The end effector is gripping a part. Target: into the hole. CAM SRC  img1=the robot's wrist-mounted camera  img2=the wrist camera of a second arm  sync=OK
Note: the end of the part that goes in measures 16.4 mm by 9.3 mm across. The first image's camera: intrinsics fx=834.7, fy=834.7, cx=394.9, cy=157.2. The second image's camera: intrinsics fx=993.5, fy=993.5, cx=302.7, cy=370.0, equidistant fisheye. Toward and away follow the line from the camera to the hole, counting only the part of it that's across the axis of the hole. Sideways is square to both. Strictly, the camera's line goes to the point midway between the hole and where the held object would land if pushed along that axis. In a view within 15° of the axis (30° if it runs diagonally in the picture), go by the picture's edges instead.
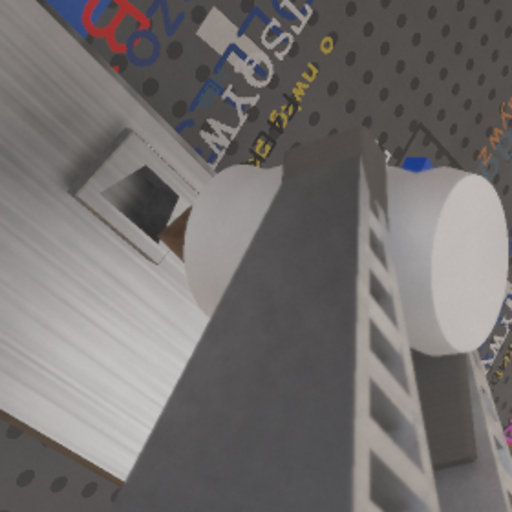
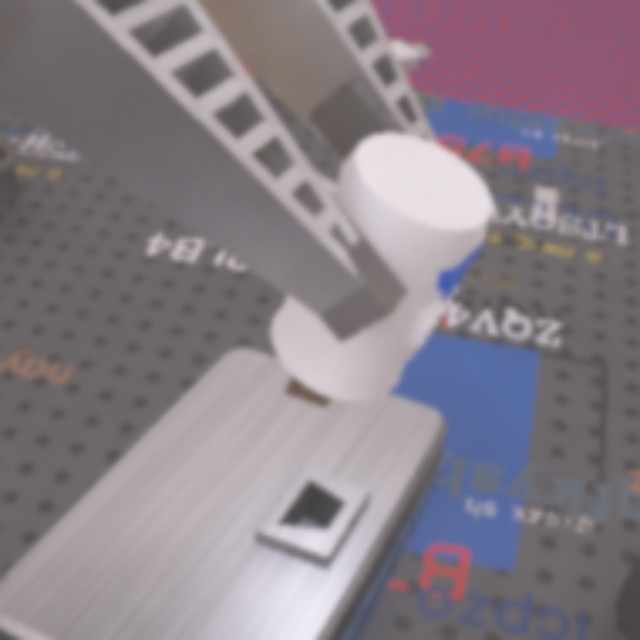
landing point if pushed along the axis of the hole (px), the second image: (304, 493)
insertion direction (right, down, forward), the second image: [-0.09, 0.83, 0.55]
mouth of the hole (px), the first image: (146, 200)
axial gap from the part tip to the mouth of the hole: 31.3 mm

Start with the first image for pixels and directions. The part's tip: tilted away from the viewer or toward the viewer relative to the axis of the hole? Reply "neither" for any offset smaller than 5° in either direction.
toward

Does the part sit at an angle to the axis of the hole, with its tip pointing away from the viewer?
no
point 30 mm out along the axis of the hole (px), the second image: (328, 404)
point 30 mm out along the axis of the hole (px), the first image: (215, 232)
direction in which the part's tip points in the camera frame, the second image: [-0.32, 0.64, 0.70]
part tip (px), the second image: (317, 384)

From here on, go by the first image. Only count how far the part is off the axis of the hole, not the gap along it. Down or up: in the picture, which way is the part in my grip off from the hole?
down

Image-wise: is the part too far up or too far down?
Too far down

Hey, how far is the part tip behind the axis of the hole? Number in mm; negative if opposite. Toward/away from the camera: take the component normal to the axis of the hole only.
-4.8

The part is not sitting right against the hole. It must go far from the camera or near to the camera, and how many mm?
Far from the camera, by 4.8 mm.
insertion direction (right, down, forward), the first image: [-0.67, -0.17, 0.73]
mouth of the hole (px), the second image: (315, 508)
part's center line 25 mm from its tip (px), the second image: (358, 306)
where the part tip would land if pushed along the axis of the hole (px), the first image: (121, 205)
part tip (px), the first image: (192, 241)

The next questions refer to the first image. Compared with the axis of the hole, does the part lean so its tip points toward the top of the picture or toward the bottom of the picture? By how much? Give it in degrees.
down, 16°

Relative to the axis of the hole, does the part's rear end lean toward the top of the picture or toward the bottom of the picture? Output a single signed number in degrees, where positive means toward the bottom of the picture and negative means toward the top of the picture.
-16
